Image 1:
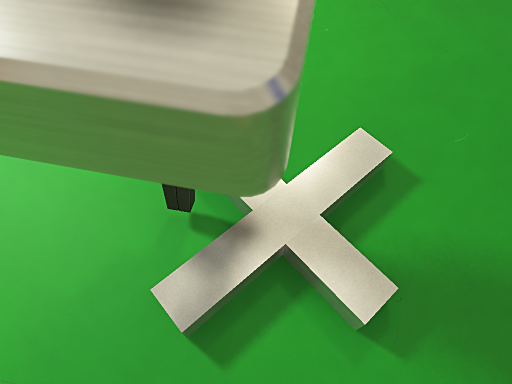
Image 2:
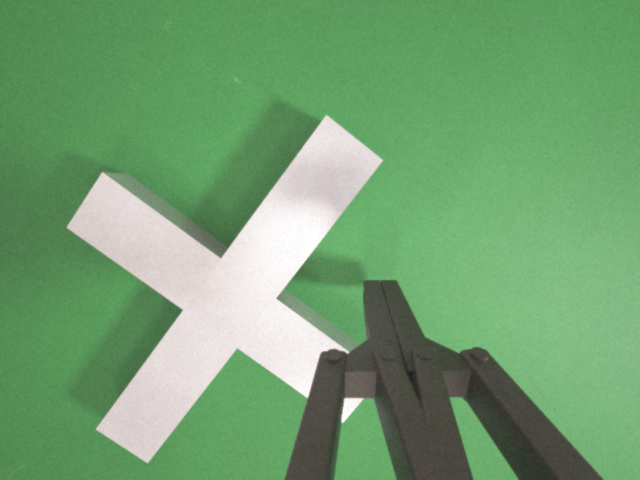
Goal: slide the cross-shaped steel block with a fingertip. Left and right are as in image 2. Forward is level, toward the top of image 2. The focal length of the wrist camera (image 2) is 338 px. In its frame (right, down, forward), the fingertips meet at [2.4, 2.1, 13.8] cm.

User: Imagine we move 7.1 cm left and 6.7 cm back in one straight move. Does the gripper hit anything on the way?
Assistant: Yes
